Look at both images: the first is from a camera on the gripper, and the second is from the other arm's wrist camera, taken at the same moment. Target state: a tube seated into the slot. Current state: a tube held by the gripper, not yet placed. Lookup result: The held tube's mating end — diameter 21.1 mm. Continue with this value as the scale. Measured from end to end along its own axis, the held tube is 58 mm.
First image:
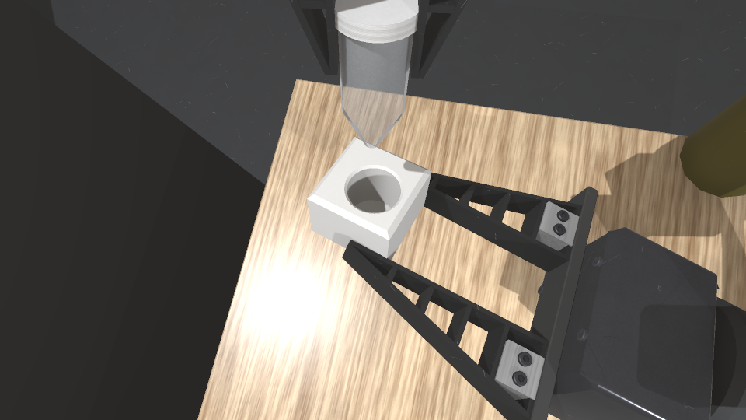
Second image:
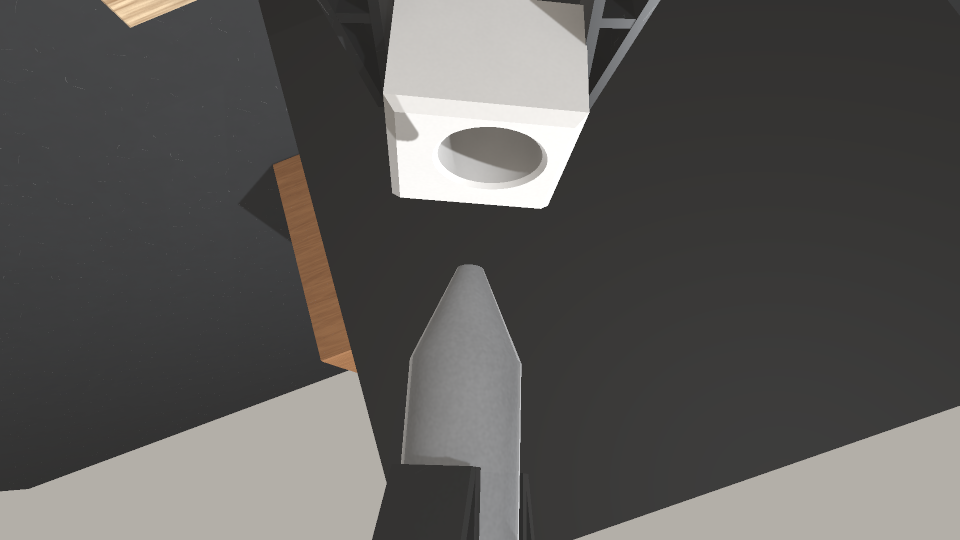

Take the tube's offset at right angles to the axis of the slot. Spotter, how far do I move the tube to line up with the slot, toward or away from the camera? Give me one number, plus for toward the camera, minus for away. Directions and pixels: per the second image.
+3.1 mm
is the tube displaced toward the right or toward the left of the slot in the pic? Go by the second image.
toward the left
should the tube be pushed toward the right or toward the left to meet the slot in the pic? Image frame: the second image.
toward the right
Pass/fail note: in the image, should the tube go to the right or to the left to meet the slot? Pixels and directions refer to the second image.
To the right
